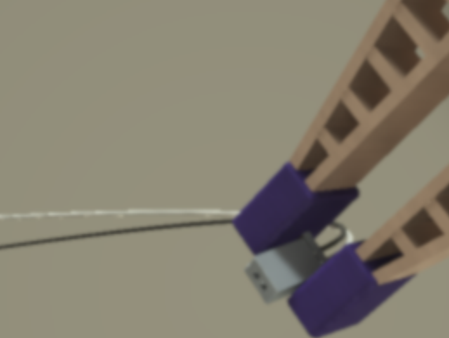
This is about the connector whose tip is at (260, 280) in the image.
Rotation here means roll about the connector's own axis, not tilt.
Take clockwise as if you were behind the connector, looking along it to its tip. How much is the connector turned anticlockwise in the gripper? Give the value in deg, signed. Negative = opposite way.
2
